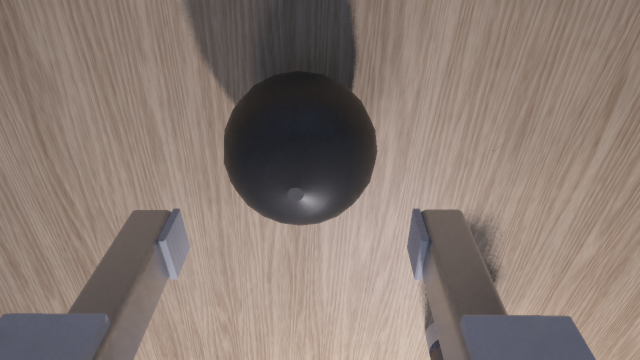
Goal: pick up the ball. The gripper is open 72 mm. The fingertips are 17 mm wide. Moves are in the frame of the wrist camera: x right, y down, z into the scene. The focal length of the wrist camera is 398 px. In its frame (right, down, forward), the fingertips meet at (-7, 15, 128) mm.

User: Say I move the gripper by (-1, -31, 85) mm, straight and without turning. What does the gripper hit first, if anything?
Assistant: The ball
